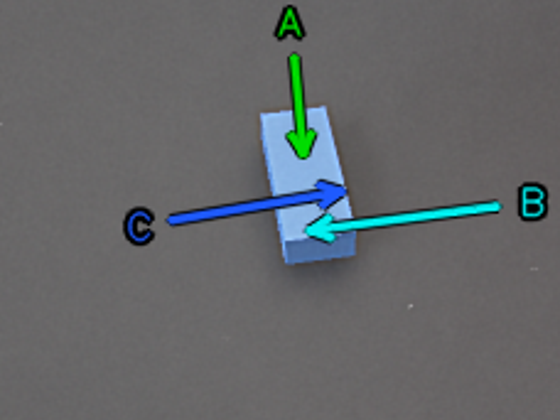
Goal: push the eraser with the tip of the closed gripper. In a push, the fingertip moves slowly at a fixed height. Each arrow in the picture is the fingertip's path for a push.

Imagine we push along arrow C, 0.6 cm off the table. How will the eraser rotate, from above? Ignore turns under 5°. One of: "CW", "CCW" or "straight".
CCW

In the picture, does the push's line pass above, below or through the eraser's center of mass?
Below it

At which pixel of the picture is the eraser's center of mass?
[306, 182]

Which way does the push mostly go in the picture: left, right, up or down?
right
